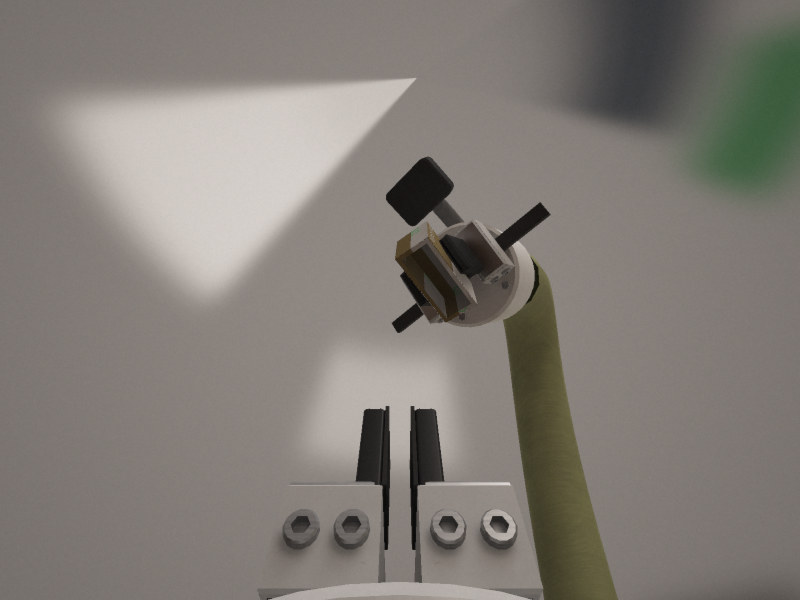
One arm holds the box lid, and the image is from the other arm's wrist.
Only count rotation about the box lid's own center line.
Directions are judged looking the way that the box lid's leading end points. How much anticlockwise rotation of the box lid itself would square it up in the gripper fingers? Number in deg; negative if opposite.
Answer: -9
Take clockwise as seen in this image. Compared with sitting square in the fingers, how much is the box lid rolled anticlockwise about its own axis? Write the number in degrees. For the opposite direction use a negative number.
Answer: -9
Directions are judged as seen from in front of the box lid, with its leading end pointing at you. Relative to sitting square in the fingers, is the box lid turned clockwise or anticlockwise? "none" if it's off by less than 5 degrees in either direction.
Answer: Clockwise
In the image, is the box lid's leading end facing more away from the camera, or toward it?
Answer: Toward
